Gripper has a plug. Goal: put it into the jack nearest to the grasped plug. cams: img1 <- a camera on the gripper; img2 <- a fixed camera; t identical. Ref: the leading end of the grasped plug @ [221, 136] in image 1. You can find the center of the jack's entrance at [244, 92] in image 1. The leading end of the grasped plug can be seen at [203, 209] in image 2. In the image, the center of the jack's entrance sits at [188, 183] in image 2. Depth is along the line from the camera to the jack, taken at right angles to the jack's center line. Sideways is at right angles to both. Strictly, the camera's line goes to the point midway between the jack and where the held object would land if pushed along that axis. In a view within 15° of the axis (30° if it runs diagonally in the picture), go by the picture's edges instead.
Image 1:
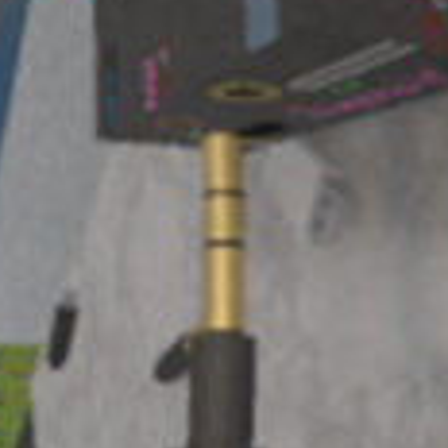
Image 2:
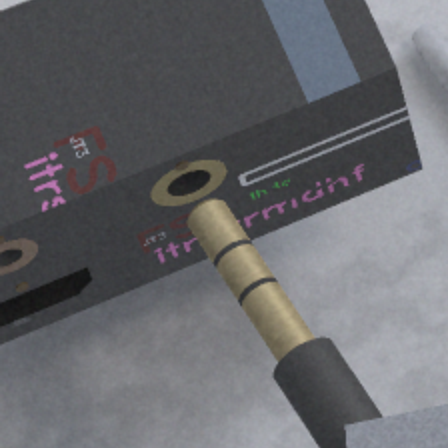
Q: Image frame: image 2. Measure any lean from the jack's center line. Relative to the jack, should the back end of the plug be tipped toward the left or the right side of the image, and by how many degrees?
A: Toward the left side, 9 degrees

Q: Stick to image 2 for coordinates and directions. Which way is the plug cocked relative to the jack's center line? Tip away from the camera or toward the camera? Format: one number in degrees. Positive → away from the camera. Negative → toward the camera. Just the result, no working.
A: 2

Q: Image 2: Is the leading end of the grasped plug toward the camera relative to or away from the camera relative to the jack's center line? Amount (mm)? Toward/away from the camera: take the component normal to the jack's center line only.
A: Toward, 4 mm

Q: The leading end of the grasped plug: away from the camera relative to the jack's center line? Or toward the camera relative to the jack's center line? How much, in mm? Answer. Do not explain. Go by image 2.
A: Toward, 4 mm
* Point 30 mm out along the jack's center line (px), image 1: [243, 289]
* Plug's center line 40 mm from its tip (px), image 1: [221, 406]
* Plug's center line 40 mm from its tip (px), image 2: [337, 412]
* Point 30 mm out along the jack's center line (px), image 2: [259, 348]
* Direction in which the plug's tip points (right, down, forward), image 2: [-0.58, -0.70, 0.41]
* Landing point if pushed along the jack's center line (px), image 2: [186, 169]
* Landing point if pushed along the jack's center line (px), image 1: [220, 88]
